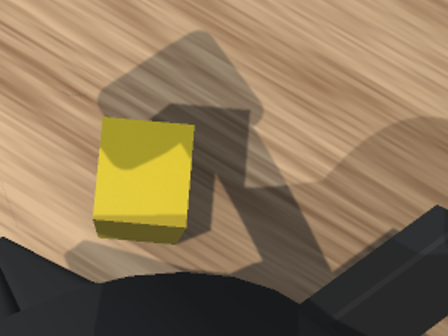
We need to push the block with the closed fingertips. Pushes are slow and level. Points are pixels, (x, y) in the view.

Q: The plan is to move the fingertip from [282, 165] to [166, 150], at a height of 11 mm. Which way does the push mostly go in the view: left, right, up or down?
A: left

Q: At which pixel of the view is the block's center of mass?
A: [142, 186]

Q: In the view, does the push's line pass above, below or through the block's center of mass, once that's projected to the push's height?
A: Above it

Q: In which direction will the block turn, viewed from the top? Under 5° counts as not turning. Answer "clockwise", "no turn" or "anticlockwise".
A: anticlockwise
